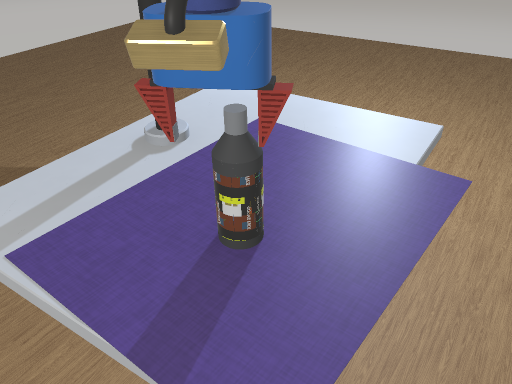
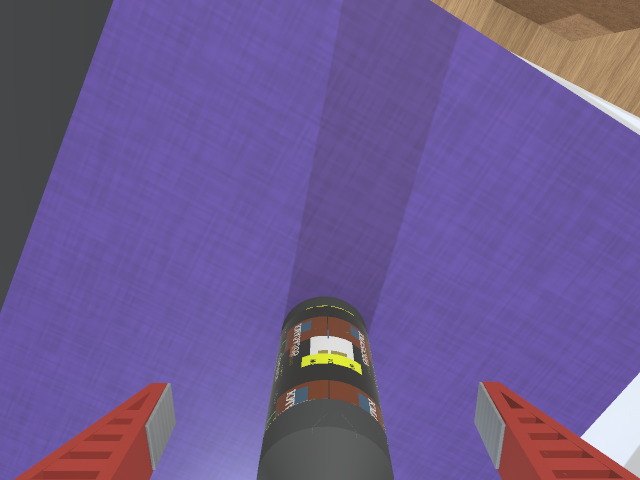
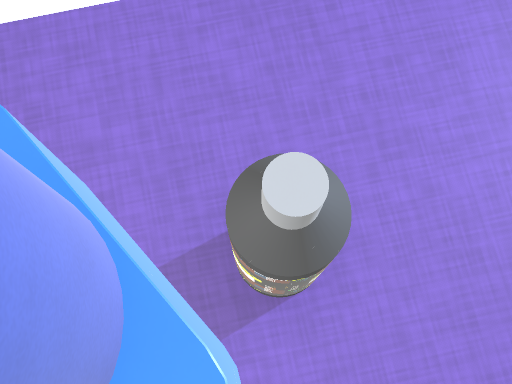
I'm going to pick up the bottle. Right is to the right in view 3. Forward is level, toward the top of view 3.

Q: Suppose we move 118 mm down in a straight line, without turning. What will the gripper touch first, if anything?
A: Nothing
